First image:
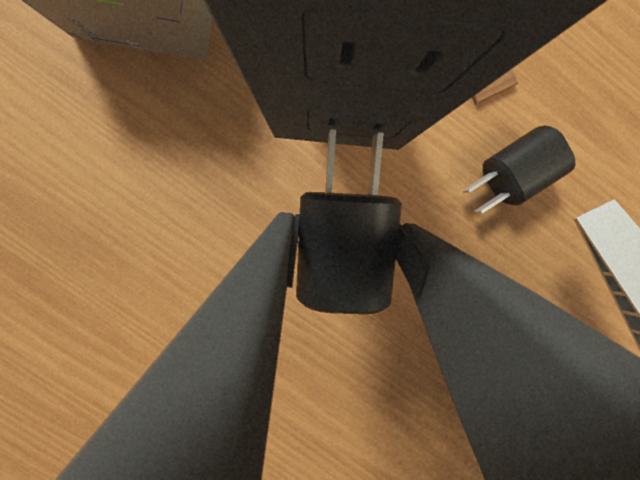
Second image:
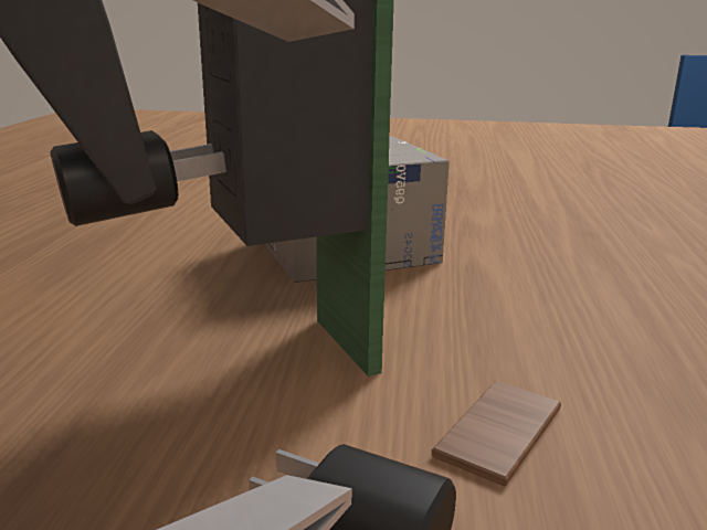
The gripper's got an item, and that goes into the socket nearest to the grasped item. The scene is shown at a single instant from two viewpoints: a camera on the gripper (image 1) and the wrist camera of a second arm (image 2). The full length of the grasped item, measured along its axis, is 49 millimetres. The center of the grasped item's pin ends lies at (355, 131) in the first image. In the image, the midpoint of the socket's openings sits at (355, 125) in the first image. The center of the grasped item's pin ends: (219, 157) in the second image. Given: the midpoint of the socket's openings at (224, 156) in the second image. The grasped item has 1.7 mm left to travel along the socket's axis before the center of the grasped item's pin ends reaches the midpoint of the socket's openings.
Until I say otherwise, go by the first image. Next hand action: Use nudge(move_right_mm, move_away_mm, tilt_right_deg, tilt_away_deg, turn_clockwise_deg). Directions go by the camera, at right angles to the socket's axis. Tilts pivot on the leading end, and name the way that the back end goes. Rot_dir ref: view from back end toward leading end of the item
nudge(-0.2, 0.0, -1, -6, -1)
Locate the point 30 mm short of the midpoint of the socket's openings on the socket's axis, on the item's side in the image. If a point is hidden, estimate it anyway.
(344, 233)
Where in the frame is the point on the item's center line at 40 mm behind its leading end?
(344, 271)
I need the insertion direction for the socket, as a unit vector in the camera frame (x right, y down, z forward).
[0.09, -0.99, -0.09]
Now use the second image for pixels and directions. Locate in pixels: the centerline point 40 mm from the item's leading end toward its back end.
(91, 181)
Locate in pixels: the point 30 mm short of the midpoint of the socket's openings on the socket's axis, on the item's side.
(129, 164)
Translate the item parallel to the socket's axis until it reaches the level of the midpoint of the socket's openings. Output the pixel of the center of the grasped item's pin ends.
(224, 156)
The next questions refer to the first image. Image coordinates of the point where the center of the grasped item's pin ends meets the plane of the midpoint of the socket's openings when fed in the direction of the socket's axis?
(355, 125)
